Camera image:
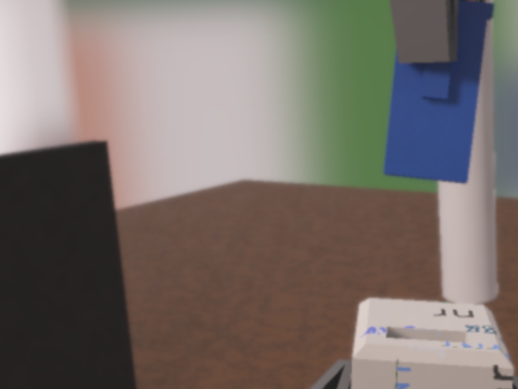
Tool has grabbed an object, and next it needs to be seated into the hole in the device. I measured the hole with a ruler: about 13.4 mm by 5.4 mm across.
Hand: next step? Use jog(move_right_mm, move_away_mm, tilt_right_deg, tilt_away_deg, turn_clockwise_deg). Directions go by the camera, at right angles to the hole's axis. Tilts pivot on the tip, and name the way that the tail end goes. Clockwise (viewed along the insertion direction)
jog(1.9, 1.6, -3, -2, -4)
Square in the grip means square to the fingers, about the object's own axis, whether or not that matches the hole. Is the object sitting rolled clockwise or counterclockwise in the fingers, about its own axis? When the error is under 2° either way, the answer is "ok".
Counterclockwise
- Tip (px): (425, 177)
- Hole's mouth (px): (427, 334)
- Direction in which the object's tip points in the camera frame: [-0.10, 0.98, 0.15]
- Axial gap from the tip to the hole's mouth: 26.2 mm
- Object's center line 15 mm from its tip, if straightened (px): (431, 81)
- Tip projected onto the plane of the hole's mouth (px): (415, 337)
